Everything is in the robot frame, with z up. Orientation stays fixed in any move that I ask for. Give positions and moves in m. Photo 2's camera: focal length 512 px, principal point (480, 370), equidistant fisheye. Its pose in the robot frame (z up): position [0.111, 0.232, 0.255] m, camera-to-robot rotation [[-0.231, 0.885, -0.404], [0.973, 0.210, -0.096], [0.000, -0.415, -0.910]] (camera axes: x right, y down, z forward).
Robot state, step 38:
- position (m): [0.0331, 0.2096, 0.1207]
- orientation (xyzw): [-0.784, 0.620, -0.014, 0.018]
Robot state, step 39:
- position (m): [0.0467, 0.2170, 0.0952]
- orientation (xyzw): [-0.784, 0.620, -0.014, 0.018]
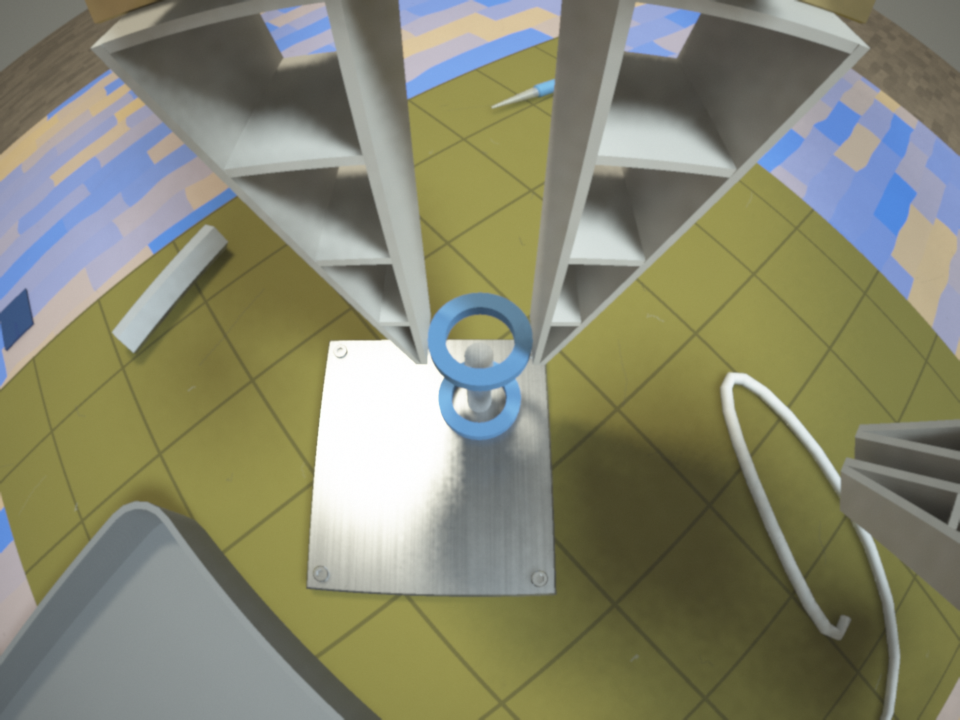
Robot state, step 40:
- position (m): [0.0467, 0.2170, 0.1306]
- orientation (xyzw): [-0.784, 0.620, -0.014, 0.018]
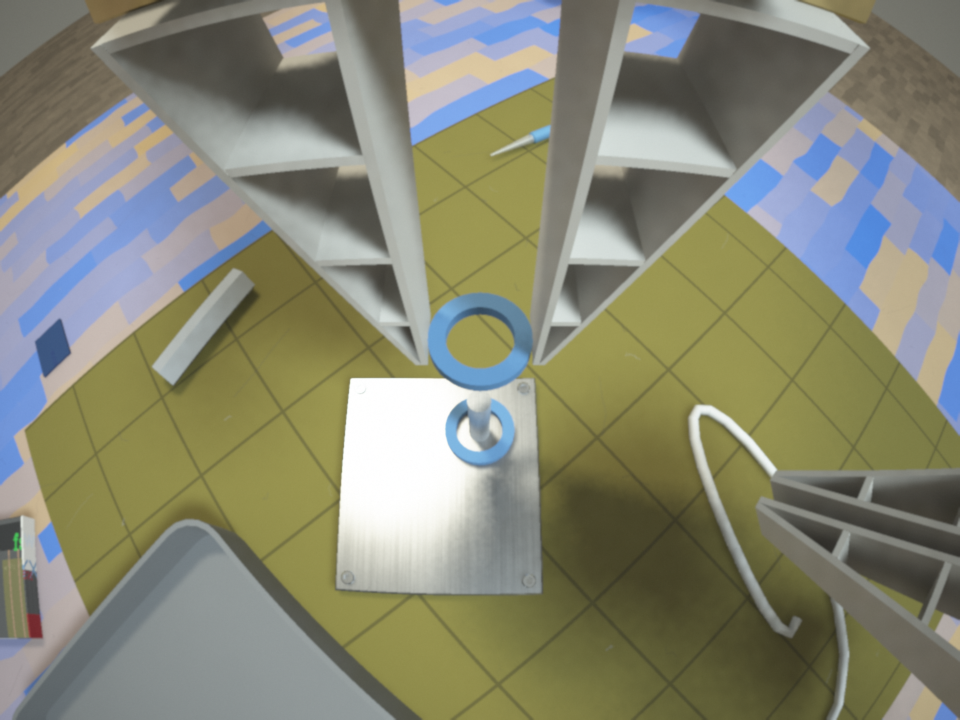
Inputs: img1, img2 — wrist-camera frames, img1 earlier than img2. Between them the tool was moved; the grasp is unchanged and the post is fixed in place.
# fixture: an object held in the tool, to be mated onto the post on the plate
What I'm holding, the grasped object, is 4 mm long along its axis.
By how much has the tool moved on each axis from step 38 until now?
[0.0136, 0.0074, 0.0099]

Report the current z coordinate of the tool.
0.1306 m

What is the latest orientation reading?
[-0.784, 0.620, -0.014, 0.018]
